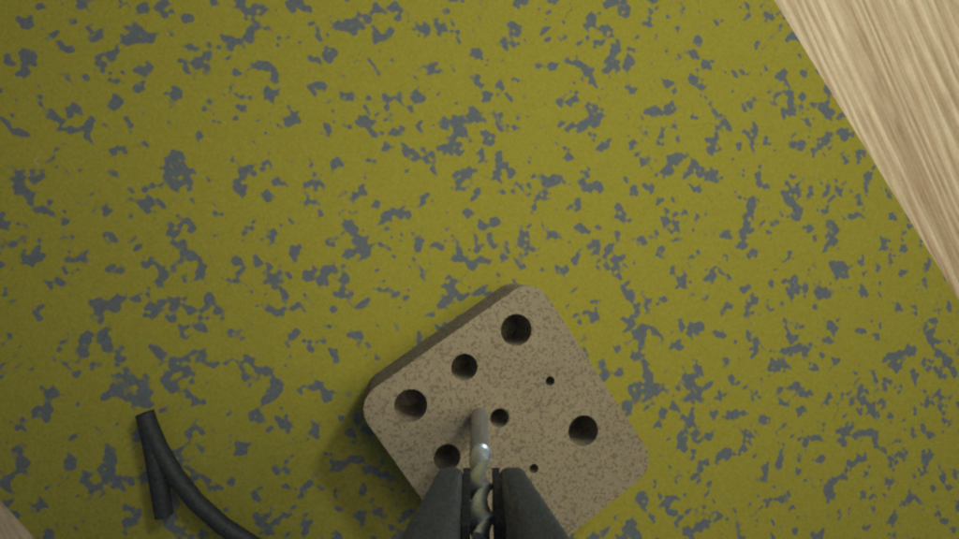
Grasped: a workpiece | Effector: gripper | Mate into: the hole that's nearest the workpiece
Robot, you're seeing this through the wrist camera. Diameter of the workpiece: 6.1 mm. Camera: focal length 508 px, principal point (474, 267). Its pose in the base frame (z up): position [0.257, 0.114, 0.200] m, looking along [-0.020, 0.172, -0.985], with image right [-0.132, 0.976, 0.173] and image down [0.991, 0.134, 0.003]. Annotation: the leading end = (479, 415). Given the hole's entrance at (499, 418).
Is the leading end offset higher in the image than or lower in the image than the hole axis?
higher
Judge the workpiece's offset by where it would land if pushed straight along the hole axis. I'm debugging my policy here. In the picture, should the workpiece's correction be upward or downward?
Downward
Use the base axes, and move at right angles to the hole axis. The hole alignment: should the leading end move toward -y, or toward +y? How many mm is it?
7.8 mm +y
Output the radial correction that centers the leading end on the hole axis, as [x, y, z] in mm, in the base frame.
[0.7, 7.8, 0.0]
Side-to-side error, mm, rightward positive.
-7.7 mm
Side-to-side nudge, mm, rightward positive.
7.7 mm
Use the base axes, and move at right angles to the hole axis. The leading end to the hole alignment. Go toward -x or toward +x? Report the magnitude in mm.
0.7 mm +x
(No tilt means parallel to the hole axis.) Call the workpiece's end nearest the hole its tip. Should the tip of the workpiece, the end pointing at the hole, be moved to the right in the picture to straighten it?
No
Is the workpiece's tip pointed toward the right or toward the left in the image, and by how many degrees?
Toward the right, 10°
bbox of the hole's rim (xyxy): [490, 409, 508, 427]
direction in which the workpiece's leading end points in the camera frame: [0.00, 0.00, 1.00]
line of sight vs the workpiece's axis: 16°
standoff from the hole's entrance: 1.5 mm
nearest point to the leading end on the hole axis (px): (500, 419)
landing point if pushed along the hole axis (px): (478, 414)
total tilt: 10°
